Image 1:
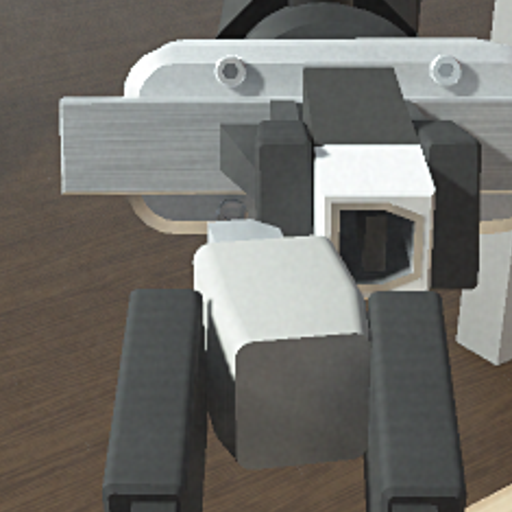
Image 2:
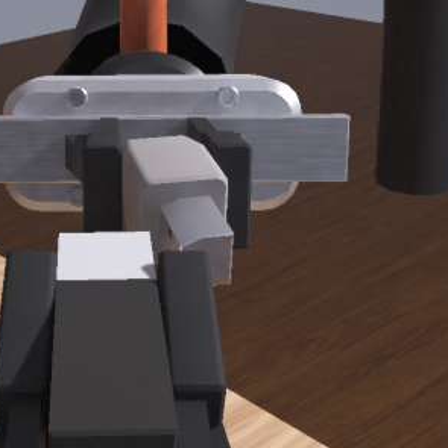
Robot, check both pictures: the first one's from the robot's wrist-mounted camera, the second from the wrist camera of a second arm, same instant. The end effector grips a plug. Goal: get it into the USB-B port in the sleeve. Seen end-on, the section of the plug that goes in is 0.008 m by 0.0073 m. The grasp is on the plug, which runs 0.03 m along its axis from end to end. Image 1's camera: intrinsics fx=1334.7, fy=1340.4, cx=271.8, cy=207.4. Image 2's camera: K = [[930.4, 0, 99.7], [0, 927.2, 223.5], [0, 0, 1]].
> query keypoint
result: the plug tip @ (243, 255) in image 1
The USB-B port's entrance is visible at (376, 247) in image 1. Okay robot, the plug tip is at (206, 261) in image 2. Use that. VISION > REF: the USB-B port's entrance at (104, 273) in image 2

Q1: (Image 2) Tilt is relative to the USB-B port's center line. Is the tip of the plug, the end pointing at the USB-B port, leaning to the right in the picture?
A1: Yes
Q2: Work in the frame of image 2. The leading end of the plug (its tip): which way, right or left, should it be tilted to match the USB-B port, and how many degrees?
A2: Left, 9°
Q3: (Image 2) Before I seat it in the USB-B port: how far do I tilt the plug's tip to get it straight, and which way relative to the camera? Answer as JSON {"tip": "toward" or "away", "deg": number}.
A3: {"tip": "toward", "deg": 4}
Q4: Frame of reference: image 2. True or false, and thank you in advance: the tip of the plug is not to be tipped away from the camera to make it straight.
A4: True
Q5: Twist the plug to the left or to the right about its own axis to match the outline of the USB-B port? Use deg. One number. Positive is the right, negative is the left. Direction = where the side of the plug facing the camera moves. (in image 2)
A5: 0
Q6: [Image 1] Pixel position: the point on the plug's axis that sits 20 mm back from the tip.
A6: (279, 344)
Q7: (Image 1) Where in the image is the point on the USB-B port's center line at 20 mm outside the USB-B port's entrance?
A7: (397, 343)
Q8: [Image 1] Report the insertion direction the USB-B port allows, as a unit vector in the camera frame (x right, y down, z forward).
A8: [-0.02, -0.41, 0.91]
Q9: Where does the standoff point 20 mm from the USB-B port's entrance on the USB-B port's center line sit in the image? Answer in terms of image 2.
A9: (101, 210)
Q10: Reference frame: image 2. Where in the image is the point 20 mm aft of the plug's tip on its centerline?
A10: (170, 197)
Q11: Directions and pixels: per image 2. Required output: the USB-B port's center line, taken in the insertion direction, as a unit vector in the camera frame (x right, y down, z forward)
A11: [0.02, 0.43, -0.90]
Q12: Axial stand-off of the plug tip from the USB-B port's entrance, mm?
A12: 2.1 mm
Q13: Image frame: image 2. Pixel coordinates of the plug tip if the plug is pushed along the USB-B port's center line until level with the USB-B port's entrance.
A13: (208, 269)
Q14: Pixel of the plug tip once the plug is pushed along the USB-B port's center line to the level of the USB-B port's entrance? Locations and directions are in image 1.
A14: (243, 246)
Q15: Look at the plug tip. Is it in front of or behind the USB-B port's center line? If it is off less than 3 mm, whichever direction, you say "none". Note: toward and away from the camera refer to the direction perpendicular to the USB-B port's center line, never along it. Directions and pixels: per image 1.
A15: none
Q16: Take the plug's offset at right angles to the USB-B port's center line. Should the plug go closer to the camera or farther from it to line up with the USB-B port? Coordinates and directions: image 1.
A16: Farther
